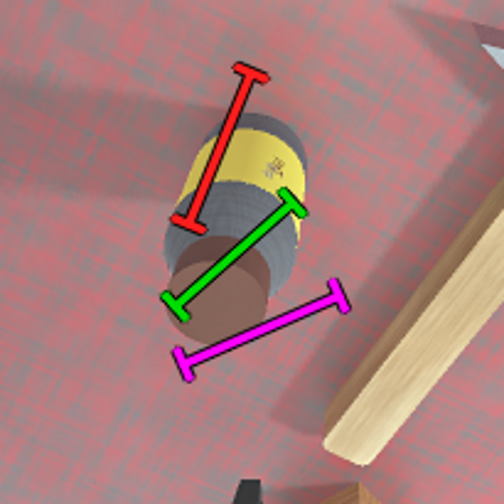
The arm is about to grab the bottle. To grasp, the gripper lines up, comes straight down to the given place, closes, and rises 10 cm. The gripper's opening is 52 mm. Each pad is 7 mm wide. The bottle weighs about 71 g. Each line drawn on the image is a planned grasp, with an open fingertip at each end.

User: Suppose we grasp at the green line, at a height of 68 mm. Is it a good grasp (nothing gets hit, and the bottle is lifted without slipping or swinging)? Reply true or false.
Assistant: true
